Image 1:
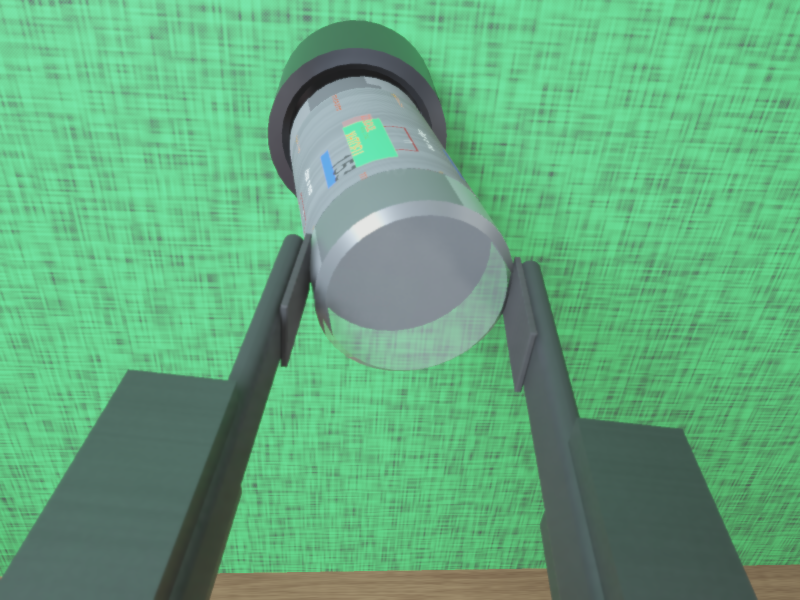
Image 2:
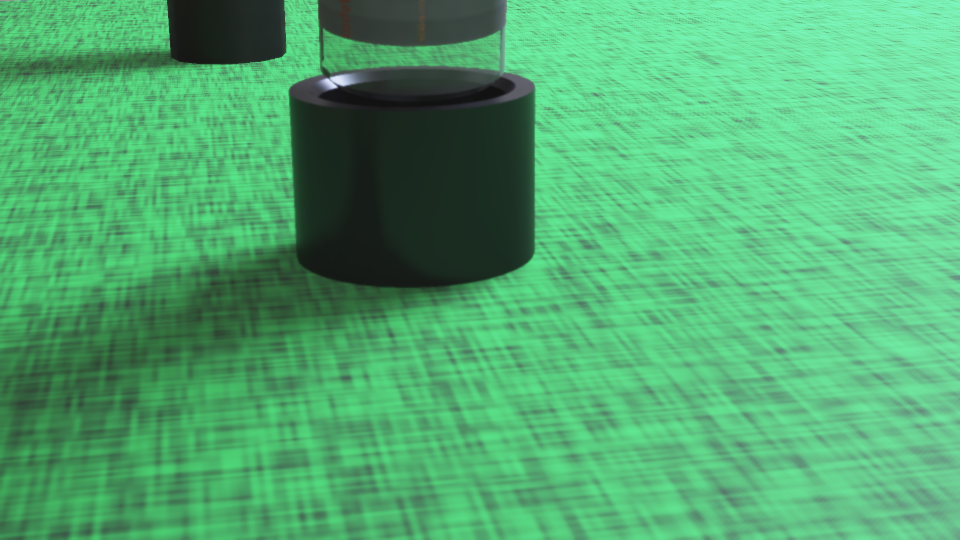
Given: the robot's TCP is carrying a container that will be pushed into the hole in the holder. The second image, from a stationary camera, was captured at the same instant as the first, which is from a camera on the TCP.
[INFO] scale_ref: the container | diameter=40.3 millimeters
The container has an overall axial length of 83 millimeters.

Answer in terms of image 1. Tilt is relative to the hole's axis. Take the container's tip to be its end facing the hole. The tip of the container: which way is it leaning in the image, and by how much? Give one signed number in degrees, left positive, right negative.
8°
